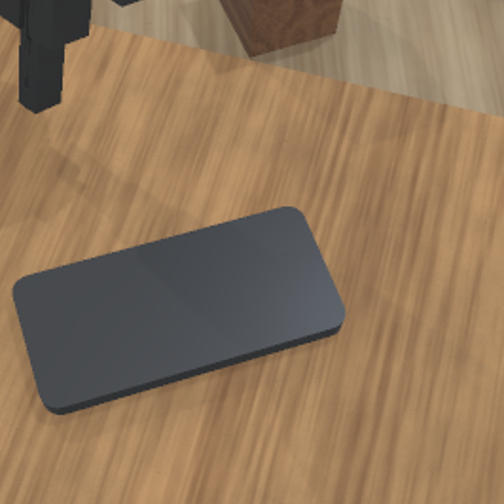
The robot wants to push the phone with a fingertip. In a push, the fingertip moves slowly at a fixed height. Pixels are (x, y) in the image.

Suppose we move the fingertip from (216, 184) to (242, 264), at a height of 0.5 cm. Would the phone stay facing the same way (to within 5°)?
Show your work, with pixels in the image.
In the image, it goes mostly down.
The center of mass is at (179, 305).
The push's line passes right of the center of mass.
Pushing down, right of the center of mass, turns it clockwise.
Answer: No.
